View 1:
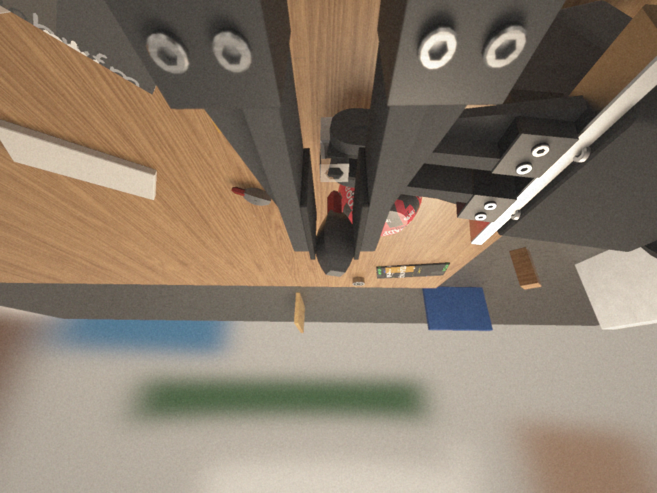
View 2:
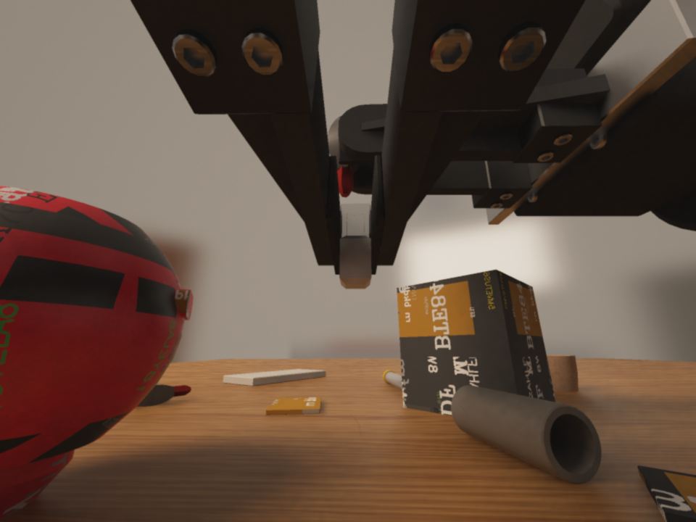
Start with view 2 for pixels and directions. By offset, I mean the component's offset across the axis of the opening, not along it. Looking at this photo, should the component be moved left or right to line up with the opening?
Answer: It should be moved right.
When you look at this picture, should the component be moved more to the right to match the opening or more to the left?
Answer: right
